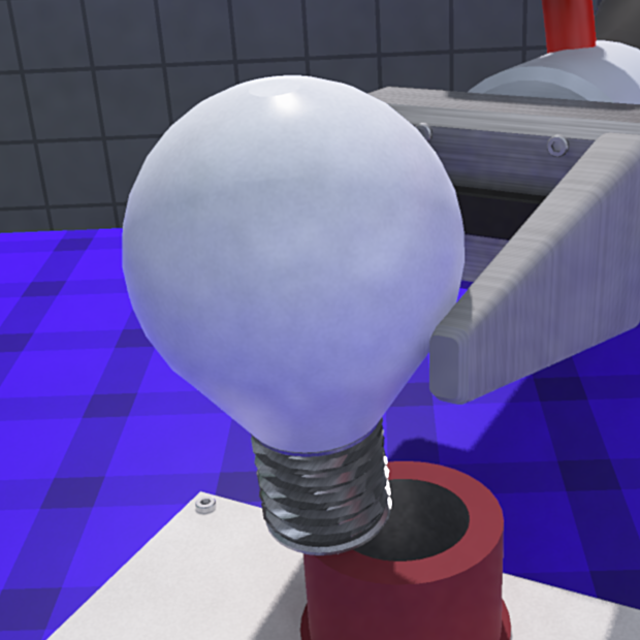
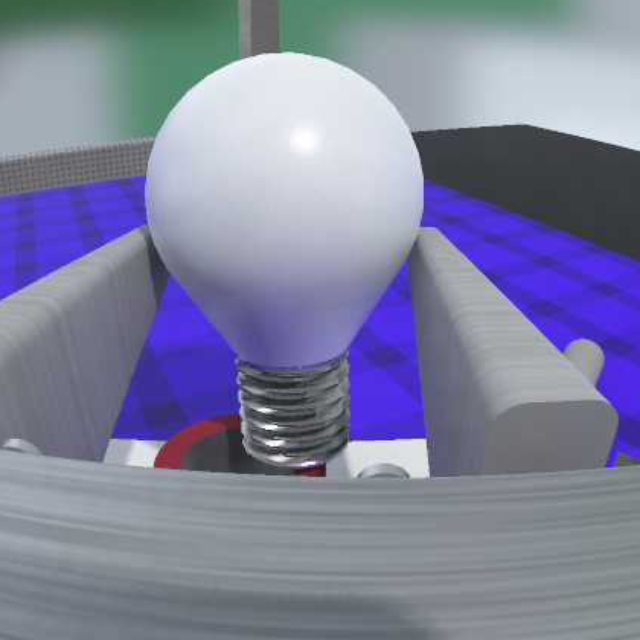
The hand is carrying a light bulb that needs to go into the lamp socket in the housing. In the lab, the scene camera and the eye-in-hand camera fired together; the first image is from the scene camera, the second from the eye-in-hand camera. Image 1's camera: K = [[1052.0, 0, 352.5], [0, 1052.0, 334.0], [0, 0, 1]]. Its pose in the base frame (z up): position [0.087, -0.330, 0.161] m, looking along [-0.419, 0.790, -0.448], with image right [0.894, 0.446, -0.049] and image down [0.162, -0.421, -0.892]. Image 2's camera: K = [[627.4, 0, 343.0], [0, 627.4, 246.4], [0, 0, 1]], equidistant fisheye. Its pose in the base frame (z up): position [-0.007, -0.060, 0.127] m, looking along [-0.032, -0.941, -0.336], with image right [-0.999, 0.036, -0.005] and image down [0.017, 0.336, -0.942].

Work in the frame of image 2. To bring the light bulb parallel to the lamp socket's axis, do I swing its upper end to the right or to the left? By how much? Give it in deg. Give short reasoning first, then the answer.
Bottom at (296,442)
50 mm back along its center line: (286,237)
If it were straight, that would be at (287,243)
The difference has a component of 0.1 px to the left
At about 4.81 px/mm, that's 0.1 / 4.81 = 0.0 mm
Its upper end leans asin(0.0 / 50) = 0° that way
So: 0 degrees

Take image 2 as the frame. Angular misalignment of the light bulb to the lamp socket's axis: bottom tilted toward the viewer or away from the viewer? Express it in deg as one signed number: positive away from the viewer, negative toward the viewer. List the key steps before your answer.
If it were straight, the light bulb would be seen about 53° from end-on
It's seen about 58° from end-on
Its upper end leans 58 - 53 = 5° away from the viewer, so its bottom points toward the viewer
So: -5

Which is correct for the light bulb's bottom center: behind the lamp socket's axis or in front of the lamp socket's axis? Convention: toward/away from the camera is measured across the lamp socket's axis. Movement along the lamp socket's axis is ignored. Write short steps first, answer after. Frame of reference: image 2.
Image 2: bottom at (296,442), lamp socket at (238,462)
Image 1: bottom at (327,513), lamp socket at (401,517)
Let g be the gap along the axis, d the offset away from image 2's camera, and s the offset to the right in image 2
s ≈ 14.1 mm
In image 2 it looks 3.3 mm out along the axis: 0.78 g + 0.63 d - 0.04 s = 3.3
In image 1 it looks 1.2 mm out along the axis: 0.8 g - 0.57 d + 0.19 s = 1.2
Solving: g = 1.3 mm, d = 4.5 mm
So: Behind

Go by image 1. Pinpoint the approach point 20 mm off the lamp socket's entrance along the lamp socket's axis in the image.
(398,432)

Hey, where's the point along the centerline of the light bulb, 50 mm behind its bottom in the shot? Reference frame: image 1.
(300,298)

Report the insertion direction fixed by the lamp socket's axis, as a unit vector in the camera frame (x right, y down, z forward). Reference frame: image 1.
[0.05, 0.89, 0.45]

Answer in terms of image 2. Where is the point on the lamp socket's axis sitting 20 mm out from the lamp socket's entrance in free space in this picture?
(230,390)

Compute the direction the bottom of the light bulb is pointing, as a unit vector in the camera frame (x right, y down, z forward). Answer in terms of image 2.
[0.02, 0.97, 0.24]

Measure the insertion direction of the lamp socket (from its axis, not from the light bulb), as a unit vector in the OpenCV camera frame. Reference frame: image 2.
[0.00, 0.94, 0.34]

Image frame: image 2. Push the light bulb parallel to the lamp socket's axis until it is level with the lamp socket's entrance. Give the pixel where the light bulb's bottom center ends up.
(297,446)

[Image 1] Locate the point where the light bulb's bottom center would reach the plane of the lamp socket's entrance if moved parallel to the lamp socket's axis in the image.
(327,518)

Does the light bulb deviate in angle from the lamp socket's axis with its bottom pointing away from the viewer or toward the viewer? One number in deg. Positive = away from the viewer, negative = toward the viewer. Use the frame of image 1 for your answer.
5

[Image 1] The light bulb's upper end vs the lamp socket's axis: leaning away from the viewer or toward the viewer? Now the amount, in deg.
Toward, 5 degrees
